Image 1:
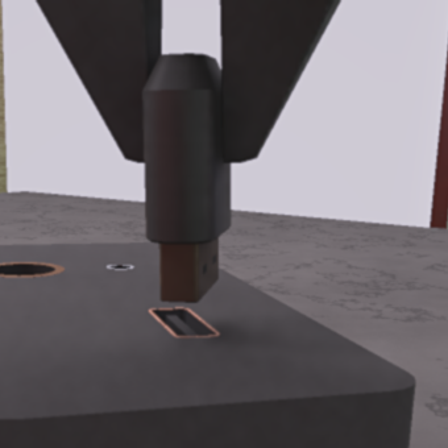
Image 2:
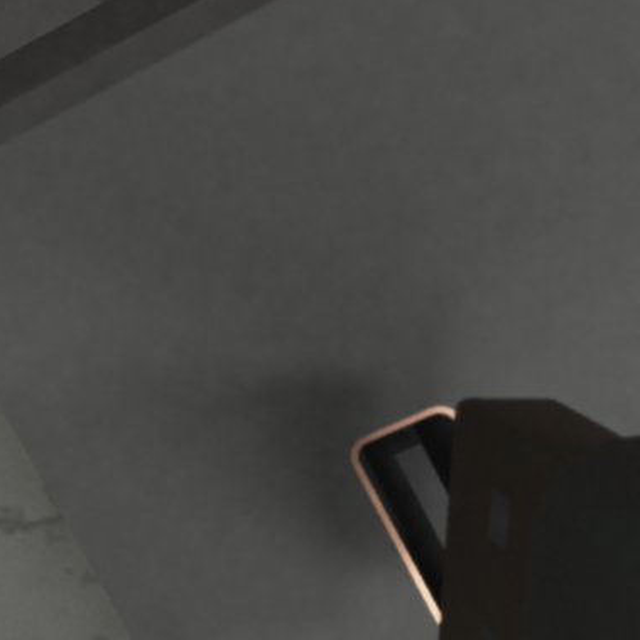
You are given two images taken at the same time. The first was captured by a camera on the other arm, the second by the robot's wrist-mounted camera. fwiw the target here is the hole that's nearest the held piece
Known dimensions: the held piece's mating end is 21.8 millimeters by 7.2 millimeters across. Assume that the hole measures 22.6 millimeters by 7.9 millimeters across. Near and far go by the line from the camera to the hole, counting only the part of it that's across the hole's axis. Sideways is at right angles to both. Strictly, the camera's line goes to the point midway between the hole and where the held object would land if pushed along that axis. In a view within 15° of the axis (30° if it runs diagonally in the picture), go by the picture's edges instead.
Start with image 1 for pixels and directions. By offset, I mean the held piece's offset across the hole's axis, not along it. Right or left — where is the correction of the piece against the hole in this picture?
Left
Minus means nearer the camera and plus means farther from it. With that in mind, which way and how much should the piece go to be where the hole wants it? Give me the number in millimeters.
+6 mm
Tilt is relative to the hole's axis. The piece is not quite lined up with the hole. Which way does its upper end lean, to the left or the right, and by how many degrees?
To the left, 2°
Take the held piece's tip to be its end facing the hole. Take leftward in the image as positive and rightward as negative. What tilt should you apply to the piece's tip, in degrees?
2°
